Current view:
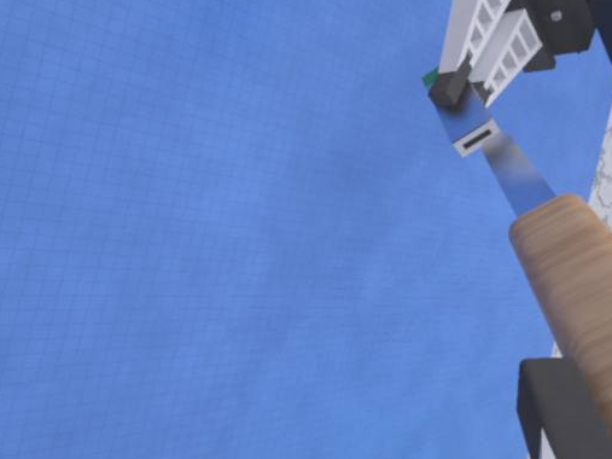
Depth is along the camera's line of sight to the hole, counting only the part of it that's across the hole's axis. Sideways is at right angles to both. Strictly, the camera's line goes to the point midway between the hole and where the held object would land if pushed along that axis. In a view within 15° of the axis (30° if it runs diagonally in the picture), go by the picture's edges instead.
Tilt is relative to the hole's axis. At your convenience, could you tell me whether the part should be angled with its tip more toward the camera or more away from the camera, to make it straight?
Toward

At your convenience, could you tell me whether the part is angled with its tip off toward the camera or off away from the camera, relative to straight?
Away

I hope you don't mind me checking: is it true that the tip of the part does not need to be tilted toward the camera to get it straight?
No

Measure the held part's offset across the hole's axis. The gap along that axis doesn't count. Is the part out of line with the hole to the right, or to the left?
right

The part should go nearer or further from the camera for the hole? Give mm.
Further, 3 mm.

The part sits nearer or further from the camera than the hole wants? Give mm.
Nearer, 3 mm.

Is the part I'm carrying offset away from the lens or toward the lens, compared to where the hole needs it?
It's offset toward the lens.
